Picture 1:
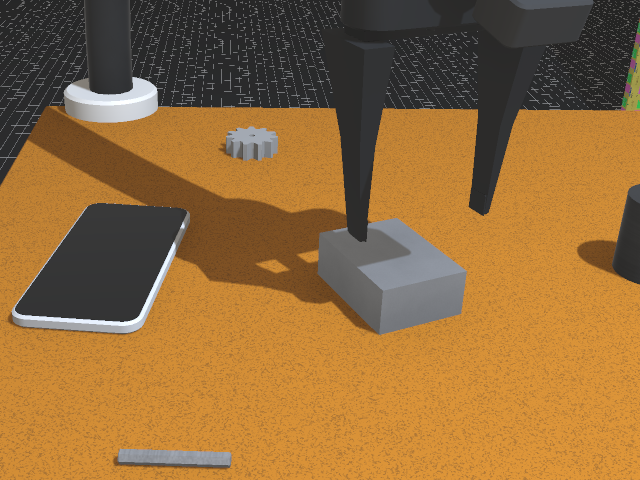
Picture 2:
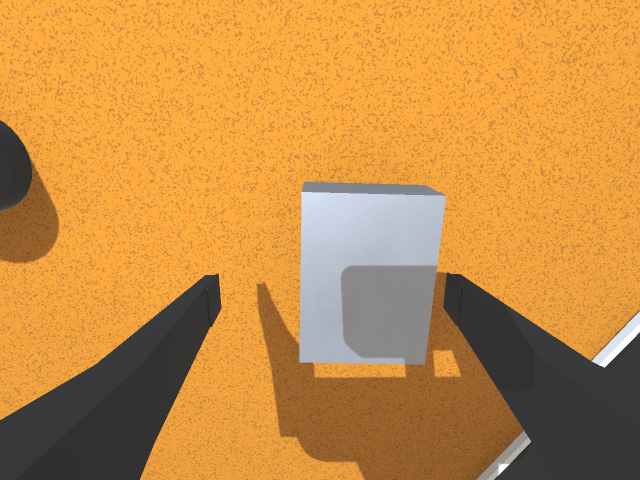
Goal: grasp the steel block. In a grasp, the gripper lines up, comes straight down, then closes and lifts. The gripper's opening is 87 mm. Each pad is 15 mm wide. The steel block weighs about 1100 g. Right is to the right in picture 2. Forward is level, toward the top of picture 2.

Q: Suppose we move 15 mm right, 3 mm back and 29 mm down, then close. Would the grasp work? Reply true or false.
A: true
